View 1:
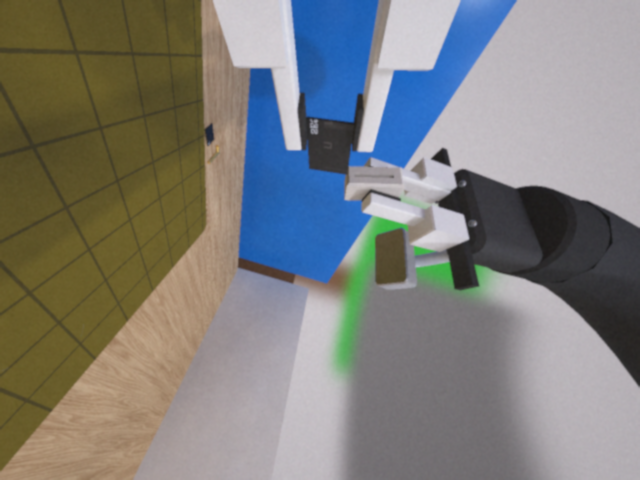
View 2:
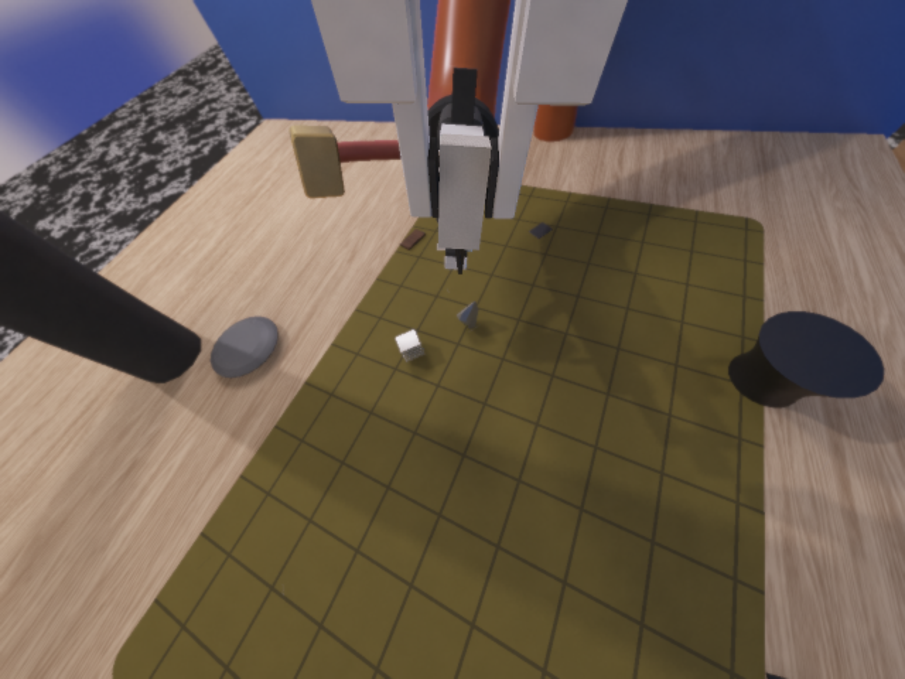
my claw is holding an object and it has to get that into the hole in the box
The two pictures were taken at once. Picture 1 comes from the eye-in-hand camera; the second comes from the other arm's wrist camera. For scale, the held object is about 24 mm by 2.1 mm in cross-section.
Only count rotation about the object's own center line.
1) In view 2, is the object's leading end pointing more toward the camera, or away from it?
Toward
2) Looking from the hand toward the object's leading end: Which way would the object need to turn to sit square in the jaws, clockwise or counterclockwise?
Counterclockwise
